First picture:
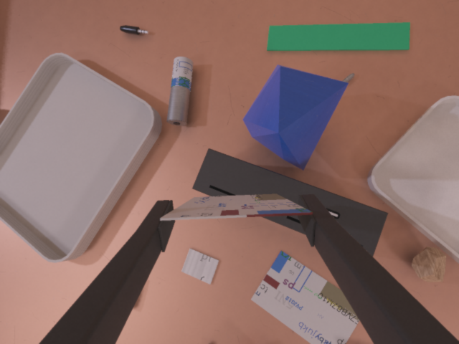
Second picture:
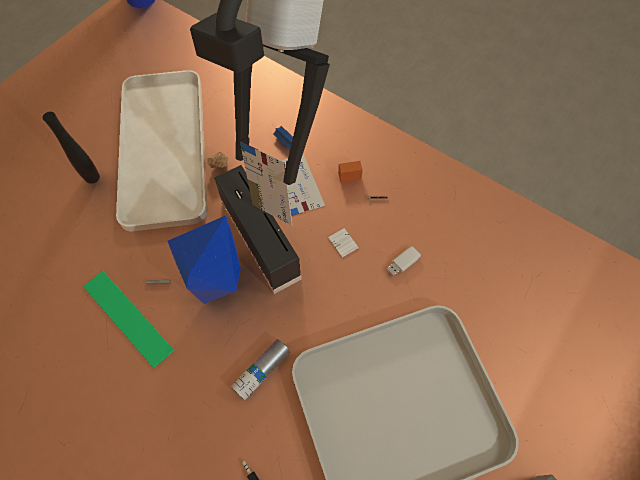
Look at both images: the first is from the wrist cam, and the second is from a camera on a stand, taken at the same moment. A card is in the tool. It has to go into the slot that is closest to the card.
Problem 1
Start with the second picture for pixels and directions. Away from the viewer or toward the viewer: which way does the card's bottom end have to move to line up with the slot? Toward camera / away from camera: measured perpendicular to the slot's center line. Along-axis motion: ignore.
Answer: toward

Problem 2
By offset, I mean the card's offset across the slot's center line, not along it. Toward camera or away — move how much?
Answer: 1.8 mm toward the camera.

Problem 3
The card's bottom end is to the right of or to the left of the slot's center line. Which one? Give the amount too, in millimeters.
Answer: left, 0.6 mm

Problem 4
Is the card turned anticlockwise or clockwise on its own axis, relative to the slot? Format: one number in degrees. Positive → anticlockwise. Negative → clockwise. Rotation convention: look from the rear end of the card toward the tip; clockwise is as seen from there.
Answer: 24

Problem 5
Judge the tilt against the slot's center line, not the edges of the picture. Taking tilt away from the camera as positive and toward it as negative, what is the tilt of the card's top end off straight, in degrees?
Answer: +14°
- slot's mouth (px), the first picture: [241, 198]
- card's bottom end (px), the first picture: [235, 196]
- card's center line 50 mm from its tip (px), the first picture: [235, 204]
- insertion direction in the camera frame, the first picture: [0.20, 0.16, 0.97]
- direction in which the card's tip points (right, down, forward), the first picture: [0.02, 0.00, 1.00]
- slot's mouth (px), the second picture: [275, 231]
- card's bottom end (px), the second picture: [272, 215]
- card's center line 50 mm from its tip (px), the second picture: [266, 180]
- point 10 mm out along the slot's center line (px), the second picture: [274, 227]
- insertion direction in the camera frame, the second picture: [0.00, 0.45, 0.89]
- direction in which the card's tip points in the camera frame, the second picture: [0.04, 0.65, 0.76]
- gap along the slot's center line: 34.9 mm
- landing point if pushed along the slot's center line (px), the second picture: [274, 230]
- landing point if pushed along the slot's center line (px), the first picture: [243, 199]
